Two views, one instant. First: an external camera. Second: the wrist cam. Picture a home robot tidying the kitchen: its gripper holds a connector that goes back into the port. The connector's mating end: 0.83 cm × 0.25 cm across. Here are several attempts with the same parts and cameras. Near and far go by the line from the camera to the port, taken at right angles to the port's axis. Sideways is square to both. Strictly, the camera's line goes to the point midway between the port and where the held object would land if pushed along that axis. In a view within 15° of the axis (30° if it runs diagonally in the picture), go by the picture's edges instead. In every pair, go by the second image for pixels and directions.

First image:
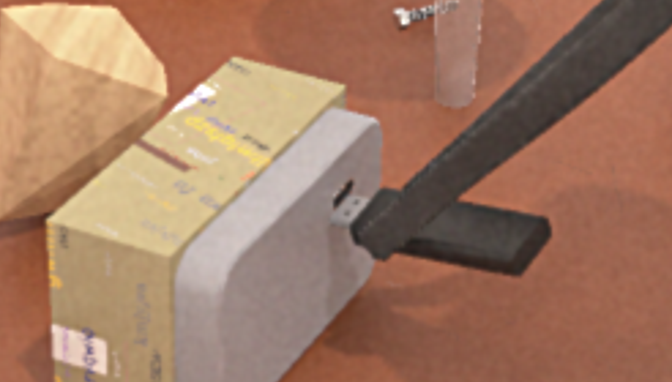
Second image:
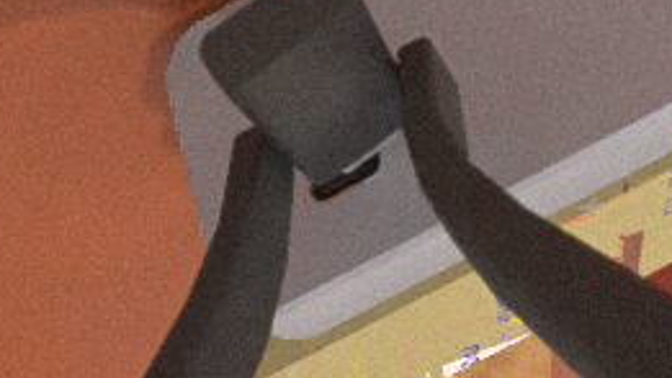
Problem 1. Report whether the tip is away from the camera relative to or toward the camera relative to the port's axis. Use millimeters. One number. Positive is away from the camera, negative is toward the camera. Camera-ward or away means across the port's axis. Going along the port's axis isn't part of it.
-0.6
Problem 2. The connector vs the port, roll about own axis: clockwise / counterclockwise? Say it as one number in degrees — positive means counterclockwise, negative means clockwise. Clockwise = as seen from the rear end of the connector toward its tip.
13
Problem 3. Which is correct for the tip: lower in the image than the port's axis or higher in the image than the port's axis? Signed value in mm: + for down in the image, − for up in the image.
-4.0
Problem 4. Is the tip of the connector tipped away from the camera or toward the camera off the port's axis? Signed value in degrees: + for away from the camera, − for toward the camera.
15
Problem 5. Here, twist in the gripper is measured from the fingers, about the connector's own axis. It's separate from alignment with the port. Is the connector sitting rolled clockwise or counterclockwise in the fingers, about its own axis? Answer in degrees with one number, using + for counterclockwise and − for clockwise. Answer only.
12
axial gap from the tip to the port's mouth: 1.4 mm

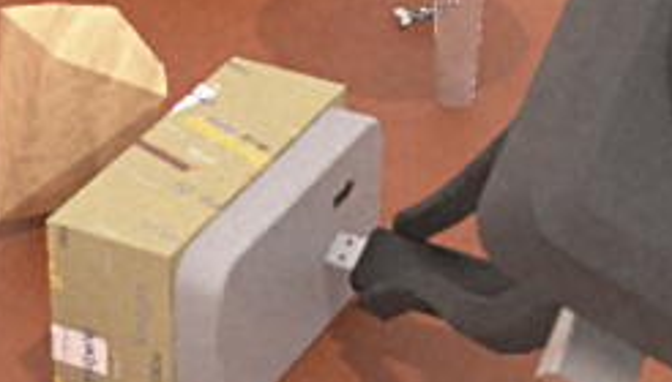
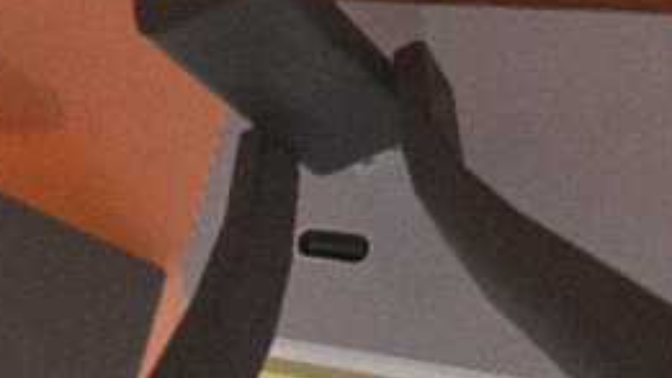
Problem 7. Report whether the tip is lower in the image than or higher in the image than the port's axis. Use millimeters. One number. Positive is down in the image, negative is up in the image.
-8.9
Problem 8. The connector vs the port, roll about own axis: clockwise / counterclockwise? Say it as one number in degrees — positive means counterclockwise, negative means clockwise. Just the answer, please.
29
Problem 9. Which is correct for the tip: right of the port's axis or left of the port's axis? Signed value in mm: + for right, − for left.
6.9
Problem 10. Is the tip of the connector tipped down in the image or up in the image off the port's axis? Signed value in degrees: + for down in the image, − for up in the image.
0
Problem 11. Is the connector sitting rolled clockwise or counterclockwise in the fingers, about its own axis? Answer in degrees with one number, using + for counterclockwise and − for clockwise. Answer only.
-4
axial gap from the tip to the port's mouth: 0.2 mm

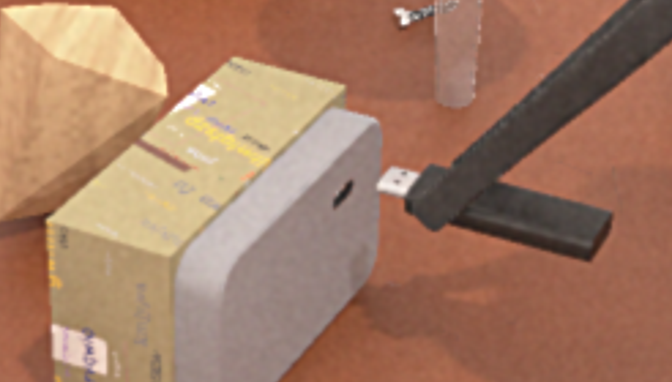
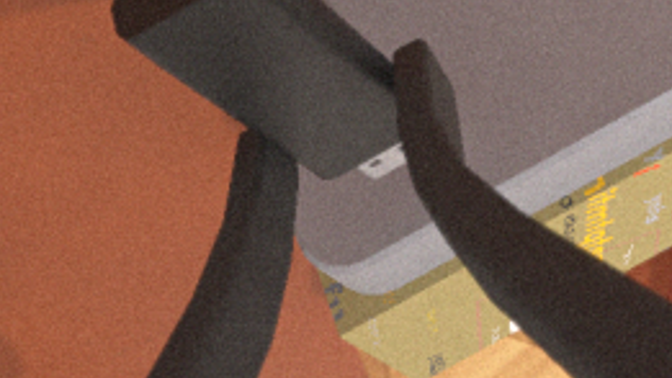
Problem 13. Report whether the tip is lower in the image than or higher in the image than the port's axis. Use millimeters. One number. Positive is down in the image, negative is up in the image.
5.3
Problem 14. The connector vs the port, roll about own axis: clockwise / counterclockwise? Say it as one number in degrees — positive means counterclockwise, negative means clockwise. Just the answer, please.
-2
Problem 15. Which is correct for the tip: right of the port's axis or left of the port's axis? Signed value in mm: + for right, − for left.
0.5
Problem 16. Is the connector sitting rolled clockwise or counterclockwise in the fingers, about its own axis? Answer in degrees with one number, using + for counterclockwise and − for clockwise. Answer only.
0
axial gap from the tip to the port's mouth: 8.2 mm

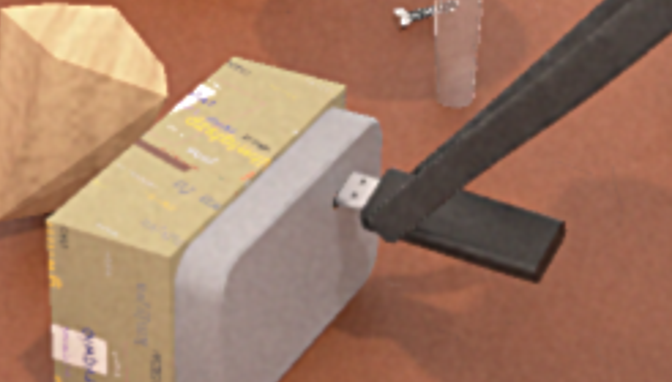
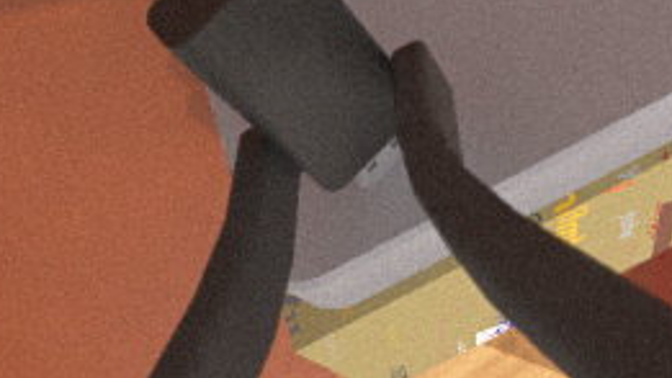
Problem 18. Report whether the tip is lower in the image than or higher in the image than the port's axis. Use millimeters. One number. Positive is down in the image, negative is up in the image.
1.4
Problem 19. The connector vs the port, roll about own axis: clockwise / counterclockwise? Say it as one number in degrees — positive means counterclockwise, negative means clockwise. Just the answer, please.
21
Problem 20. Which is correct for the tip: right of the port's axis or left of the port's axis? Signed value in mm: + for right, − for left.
0.5
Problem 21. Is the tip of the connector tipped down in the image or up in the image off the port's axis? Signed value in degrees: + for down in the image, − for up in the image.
1
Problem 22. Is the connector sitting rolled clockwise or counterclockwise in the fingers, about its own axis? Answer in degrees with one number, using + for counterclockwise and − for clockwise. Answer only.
21
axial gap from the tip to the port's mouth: 0.3 mm
